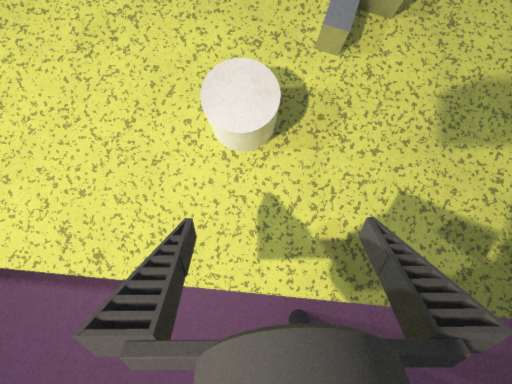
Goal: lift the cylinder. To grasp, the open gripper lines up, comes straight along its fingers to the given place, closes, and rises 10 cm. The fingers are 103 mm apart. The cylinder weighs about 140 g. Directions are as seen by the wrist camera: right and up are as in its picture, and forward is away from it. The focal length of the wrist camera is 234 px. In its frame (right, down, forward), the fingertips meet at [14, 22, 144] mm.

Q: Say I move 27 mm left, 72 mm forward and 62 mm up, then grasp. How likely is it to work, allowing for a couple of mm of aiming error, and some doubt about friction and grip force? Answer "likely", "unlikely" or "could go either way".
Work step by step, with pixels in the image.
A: Open fingertips: [185, 148] and [297, 147]
Their height above the table: 14 mm
Way in: clear.
The fingers overlap it by 7 mm from their tips.
They only catch its edge, so the first finger pushes it aside.
Answer: unlikely

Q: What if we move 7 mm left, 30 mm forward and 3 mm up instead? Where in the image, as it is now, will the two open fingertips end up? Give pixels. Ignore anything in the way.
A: [195, 217] and [334, 217]

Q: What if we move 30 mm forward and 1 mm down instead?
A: [205, 222] and [343, 221]

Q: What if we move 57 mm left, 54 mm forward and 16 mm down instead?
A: [143, 236] and [265, 236]

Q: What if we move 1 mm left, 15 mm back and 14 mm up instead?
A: [185, 207] and [372, 206]
